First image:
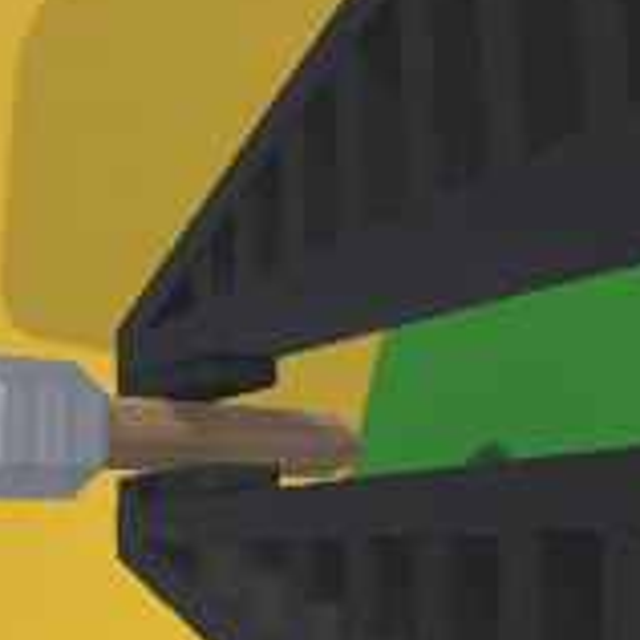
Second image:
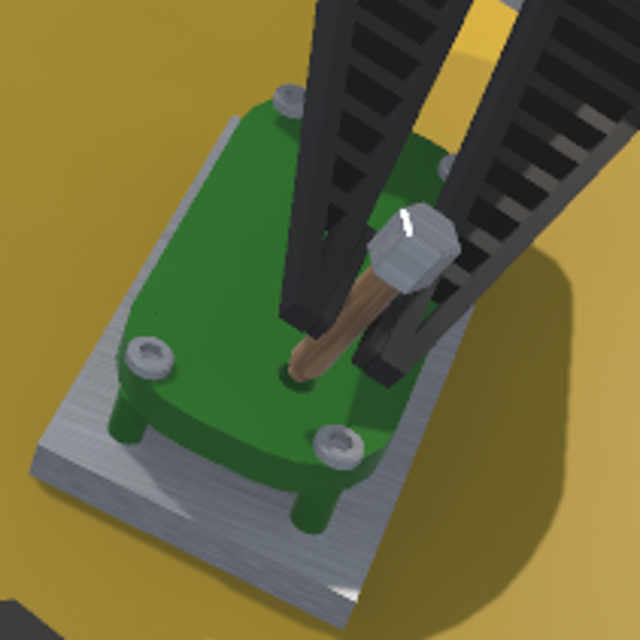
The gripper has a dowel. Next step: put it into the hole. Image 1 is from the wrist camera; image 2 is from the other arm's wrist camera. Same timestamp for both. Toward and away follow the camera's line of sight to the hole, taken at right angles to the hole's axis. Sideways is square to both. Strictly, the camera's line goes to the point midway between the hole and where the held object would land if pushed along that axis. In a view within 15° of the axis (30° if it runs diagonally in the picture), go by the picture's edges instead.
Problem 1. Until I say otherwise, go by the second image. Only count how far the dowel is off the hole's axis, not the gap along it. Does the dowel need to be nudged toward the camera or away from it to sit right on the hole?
Away from it

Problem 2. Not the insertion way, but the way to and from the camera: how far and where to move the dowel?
6.7 mm farther from the camera

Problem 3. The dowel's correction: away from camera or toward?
Away from the camera.

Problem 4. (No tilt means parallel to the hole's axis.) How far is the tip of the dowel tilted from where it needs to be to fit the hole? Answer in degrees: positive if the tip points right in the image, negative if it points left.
-16°
